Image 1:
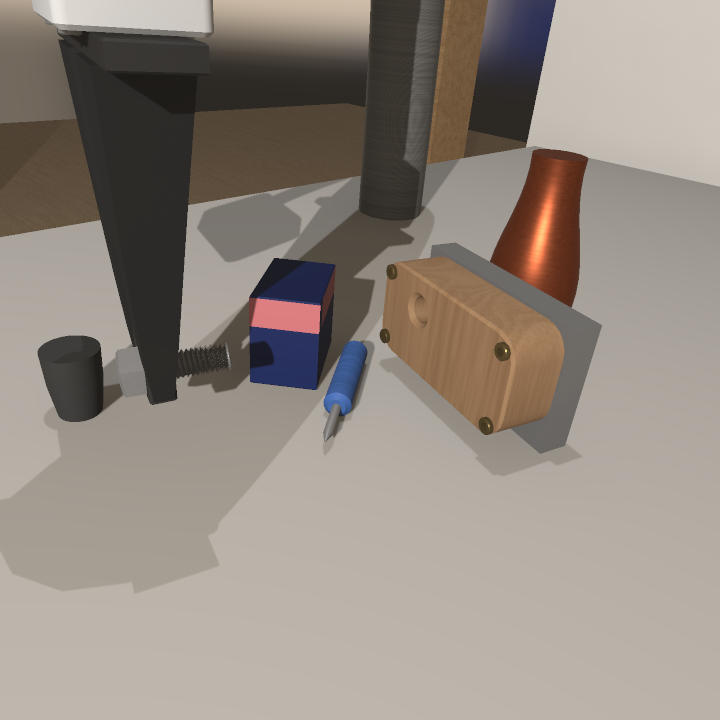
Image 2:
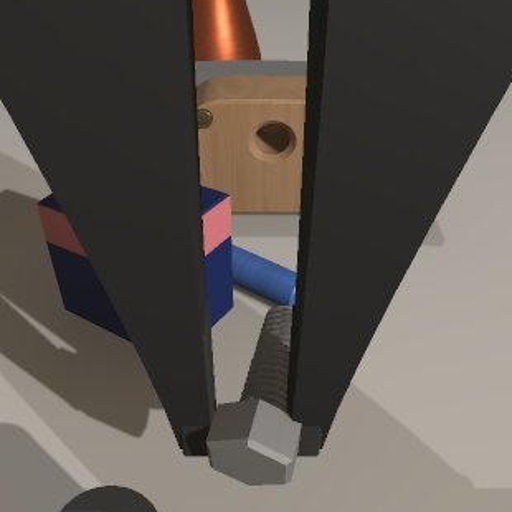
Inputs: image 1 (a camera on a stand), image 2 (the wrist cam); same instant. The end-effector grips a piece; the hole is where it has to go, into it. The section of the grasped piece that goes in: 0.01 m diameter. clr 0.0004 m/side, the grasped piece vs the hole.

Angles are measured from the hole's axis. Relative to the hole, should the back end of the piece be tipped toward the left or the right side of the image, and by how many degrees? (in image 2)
Toward the right side, 14 degrees
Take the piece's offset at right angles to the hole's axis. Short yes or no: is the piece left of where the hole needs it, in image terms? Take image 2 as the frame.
No
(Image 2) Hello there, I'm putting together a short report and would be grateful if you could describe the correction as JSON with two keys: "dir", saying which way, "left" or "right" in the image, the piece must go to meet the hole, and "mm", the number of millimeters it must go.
{"dir": "left", "mm": 1}
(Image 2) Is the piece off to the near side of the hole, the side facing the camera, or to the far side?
far
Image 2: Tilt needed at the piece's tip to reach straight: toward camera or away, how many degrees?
Away, 6°
